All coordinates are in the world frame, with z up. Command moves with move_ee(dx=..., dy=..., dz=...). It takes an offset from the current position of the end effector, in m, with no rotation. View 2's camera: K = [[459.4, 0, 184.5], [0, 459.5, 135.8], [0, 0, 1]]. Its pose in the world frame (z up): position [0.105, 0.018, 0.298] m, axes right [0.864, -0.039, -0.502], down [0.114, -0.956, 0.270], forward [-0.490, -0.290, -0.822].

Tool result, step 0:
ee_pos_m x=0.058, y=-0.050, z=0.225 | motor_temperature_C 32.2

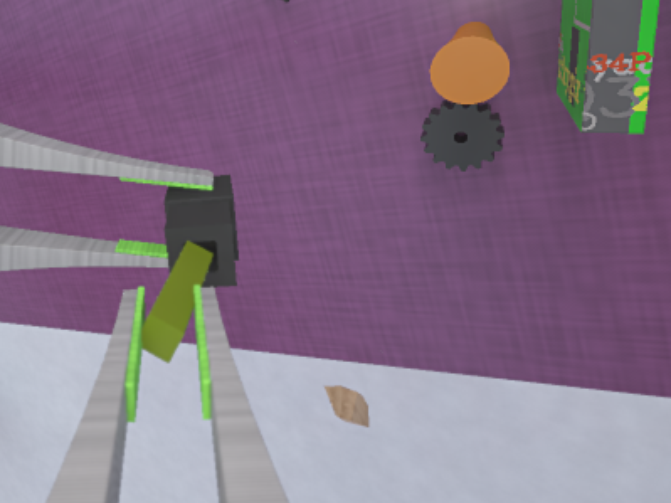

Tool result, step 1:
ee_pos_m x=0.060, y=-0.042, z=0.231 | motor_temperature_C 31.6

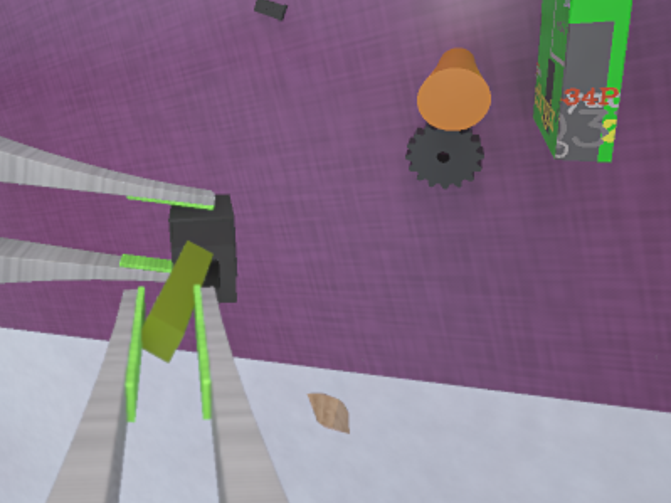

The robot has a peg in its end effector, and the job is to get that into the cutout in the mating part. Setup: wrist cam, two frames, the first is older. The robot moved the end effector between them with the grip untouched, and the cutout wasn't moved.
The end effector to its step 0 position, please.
move_ee(dx=-0.002, dy=-0.008, dz=-0.006)
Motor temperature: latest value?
31.6 C
